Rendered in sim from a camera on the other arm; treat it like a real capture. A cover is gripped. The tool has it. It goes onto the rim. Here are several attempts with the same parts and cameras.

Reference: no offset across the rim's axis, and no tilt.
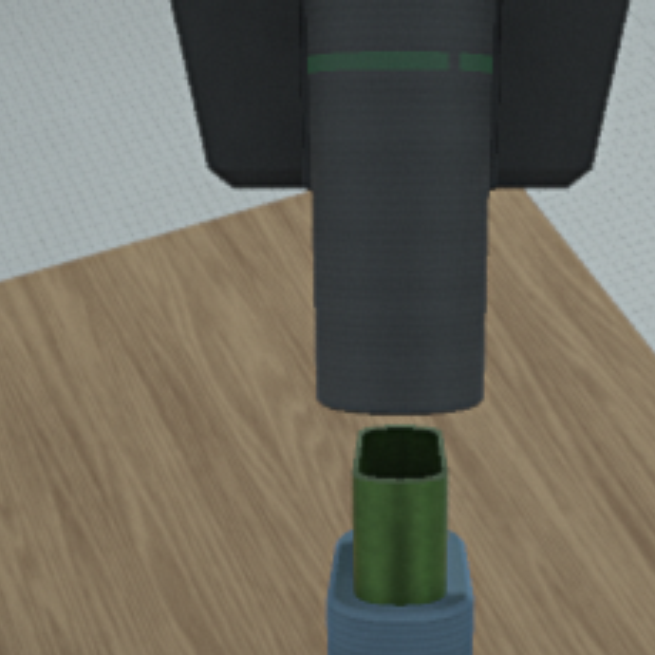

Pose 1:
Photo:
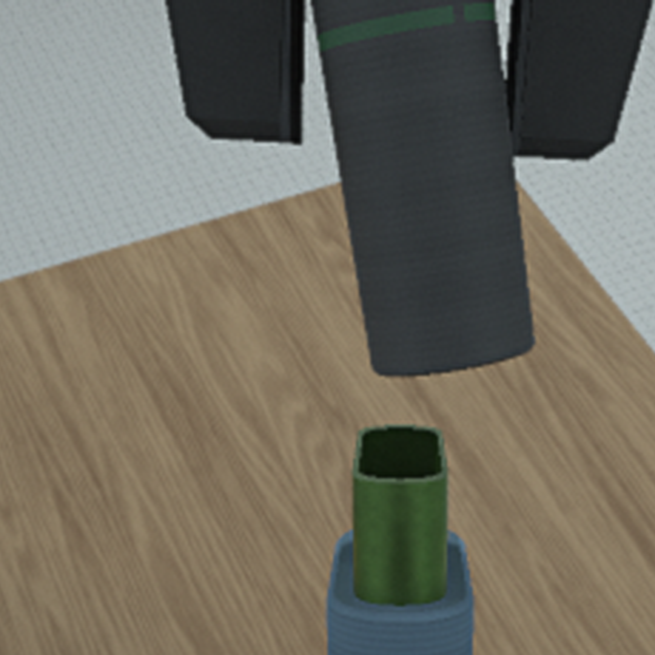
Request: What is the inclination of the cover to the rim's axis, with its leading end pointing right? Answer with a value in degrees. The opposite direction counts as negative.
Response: 9
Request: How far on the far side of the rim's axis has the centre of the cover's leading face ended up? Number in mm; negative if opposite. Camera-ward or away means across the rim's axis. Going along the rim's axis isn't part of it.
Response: 2.6
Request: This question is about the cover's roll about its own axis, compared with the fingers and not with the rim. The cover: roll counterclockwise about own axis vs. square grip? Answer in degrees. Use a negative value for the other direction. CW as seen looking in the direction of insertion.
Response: 0
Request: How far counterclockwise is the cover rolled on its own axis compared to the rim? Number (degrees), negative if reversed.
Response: 0
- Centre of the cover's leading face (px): (450, 345)
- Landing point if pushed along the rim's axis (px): (449, 444)

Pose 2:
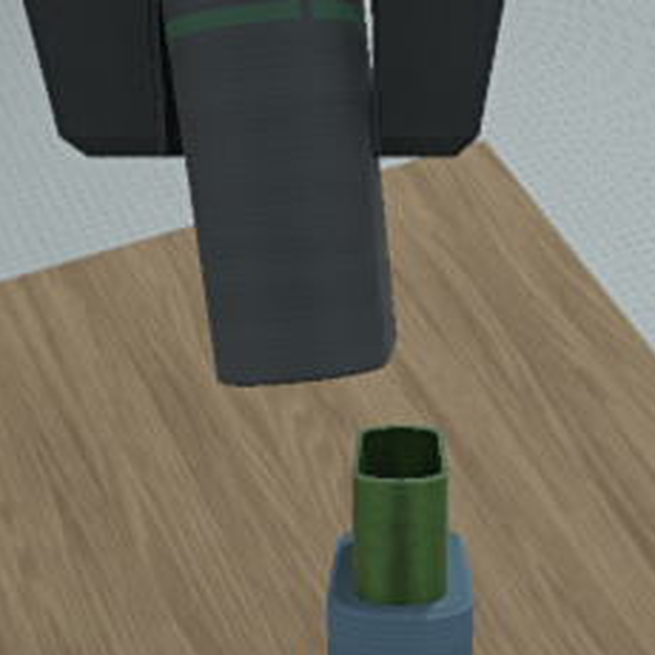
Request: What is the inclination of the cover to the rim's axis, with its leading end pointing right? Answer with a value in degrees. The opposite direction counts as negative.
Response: 6
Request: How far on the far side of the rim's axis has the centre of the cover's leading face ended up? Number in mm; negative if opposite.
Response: -2.2
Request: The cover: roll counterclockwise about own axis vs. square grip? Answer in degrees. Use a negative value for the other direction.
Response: -2
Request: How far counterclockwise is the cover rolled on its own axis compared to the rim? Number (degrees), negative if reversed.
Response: -2
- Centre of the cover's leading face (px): (314, 361)
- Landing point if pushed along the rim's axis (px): (316, 457)

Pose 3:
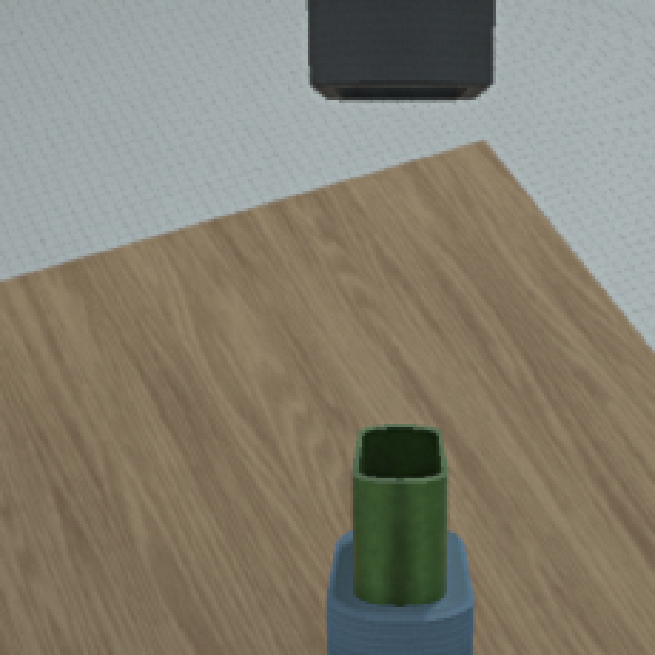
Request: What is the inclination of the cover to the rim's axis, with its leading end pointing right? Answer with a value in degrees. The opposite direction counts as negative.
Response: 0
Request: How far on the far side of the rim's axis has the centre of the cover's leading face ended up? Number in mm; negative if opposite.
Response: -0.7
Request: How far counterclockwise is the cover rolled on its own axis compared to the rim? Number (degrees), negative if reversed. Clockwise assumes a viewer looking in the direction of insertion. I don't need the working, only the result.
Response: 0
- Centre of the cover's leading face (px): (401, 94)
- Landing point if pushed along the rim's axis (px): (400, 452)

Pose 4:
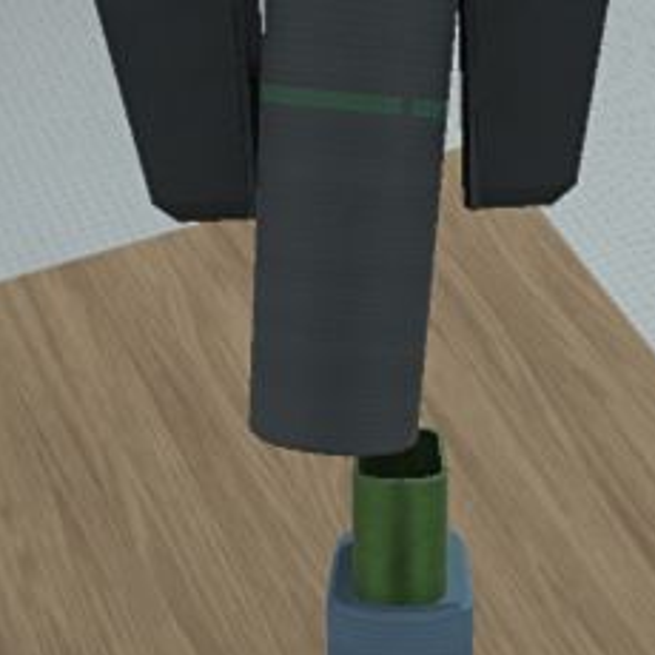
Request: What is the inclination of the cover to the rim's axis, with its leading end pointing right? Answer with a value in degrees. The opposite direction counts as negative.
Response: -5
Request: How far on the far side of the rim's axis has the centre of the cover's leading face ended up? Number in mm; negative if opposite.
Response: -1.8
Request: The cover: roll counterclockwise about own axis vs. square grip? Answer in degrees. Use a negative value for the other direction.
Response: 0
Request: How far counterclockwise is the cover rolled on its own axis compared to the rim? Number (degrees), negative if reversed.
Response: 0
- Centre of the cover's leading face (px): (338, 410)
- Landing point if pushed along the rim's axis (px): (338, 456)

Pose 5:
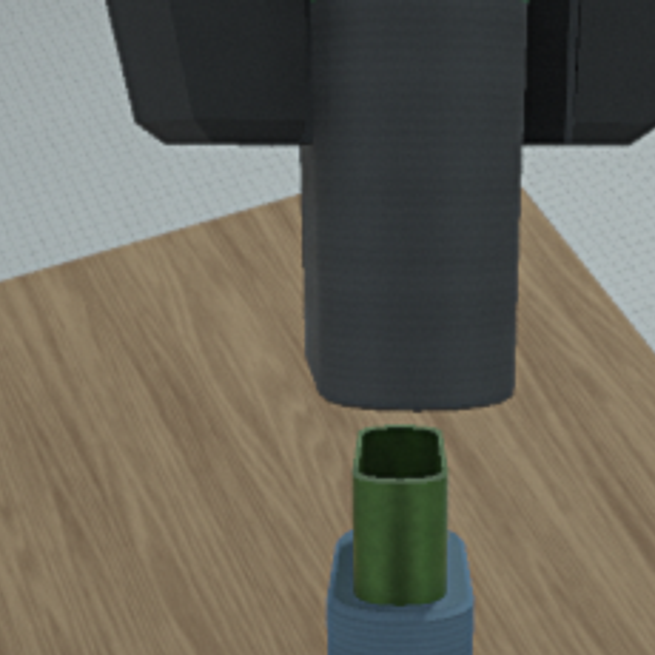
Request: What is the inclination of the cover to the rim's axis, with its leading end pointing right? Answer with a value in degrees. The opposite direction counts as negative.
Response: 0
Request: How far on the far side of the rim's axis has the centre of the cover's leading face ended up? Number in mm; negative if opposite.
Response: -14.1
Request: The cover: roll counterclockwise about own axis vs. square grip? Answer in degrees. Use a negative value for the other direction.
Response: -18
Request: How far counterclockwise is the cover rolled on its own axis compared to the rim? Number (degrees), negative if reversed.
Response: 7
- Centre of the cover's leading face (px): (401, 376)
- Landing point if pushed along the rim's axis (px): (401, 492)
